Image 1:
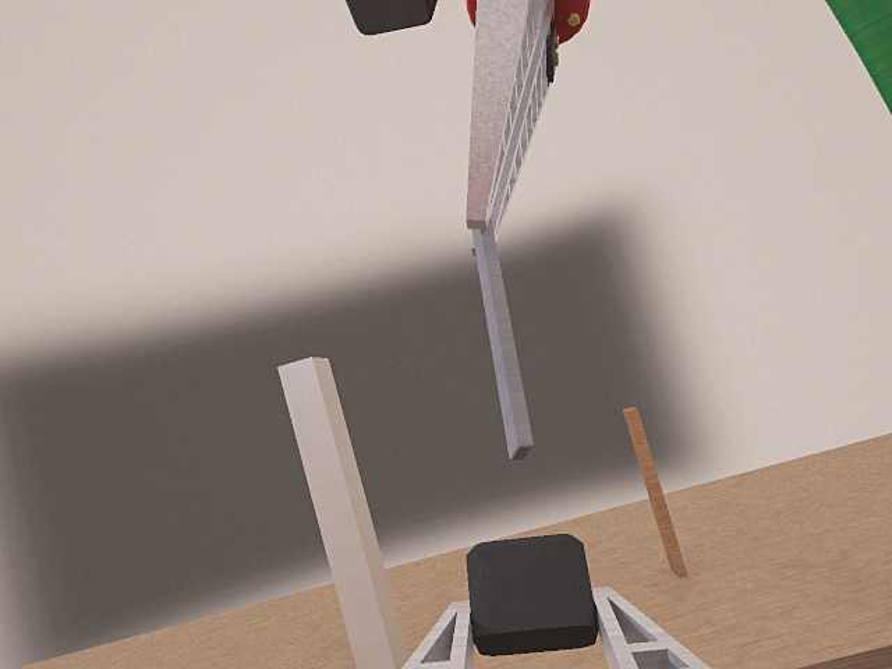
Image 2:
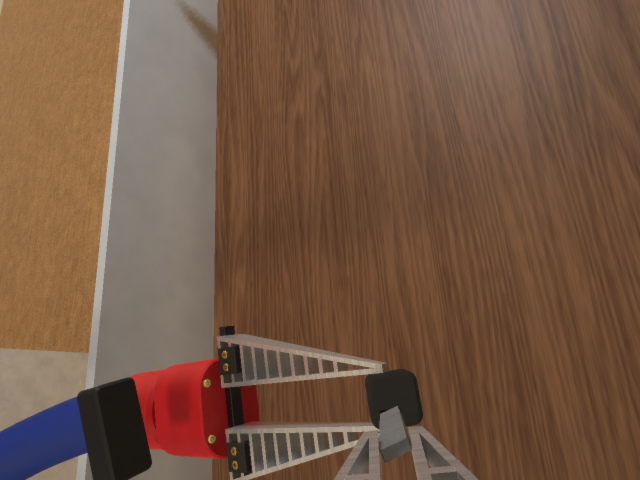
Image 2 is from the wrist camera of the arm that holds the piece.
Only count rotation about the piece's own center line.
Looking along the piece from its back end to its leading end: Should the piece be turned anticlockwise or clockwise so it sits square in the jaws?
clockwise
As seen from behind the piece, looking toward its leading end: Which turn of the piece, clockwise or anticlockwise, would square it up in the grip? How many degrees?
18° clockwise
